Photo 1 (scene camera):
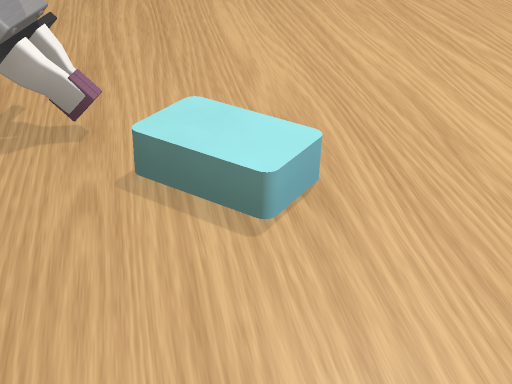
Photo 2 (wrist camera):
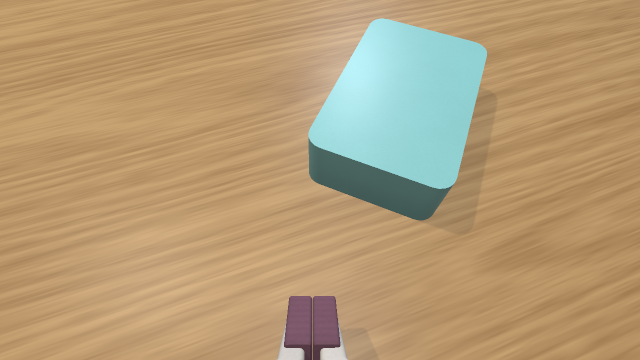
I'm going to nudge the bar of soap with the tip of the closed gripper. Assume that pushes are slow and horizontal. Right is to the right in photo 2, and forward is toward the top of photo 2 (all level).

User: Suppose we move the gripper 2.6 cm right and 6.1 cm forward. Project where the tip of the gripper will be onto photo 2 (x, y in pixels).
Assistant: (378, 161)

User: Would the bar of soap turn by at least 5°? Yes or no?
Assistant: No

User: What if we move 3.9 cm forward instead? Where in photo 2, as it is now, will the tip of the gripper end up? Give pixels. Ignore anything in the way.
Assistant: (313, 209)
